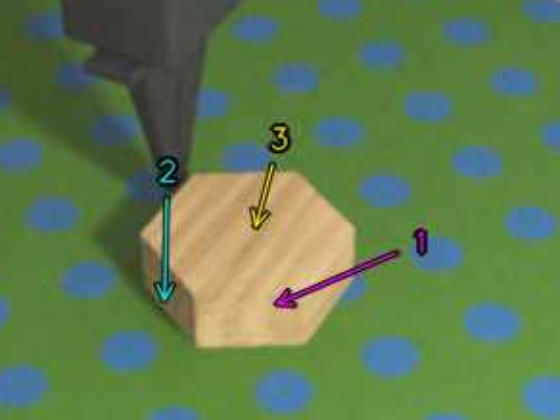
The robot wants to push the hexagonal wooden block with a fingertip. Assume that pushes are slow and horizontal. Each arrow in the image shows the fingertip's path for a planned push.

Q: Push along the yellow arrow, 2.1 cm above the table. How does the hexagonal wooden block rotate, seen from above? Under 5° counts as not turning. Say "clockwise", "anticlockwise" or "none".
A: none
